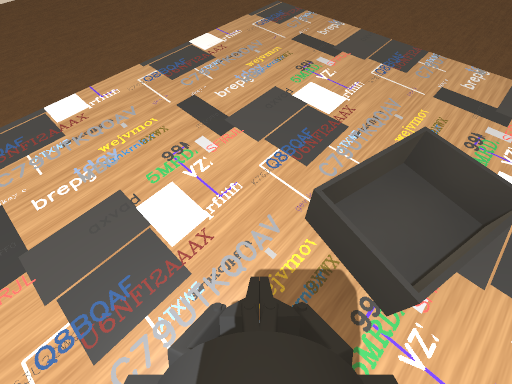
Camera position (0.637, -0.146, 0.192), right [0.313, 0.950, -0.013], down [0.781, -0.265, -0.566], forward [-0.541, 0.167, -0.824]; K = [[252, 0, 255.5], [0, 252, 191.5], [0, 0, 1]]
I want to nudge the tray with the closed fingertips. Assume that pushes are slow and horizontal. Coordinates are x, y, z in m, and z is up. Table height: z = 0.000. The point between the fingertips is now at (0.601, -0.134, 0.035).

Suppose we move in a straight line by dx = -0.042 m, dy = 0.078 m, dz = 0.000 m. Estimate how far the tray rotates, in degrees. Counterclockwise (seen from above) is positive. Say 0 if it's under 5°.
-12

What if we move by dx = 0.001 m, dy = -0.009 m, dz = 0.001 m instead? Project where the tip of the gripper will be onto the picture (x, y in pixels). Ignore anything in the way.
(245, 293)

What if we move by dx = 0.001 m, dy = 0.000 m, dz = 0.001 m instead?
(259, 289)

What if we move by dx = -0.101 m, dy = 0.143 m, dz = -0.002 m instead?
(372, 128)

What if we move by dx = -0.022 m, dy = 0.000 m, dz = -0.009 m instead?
(249, 259)

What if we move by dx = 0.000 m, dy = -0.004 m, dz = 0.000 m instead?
(252, 290)

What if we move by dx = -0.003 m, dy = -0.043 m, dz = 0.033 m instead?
(169, 294)

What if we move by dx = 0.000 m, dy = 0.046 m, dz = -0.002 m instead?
(328, 265)
